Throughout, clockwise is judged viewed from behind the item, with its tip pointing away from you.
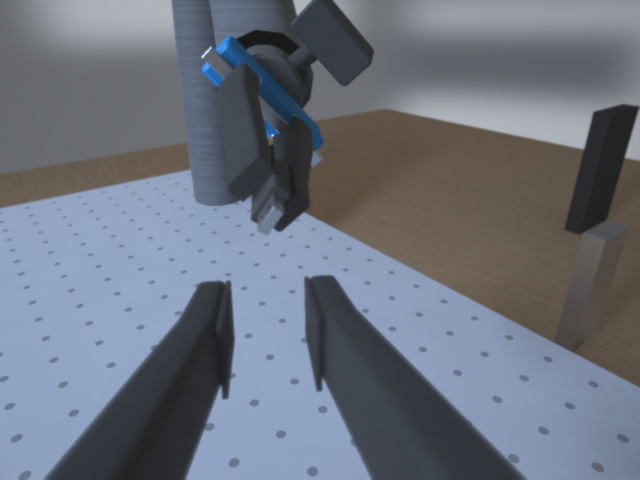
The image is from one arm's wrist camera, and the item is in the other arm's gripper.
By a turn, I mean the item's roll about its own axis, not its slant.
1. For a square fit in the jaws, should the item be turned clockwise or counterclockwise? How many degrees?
counterclockwise, 14°

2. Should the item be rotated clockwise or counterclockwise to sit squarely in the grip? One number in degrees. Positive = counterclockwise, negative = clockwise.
+14
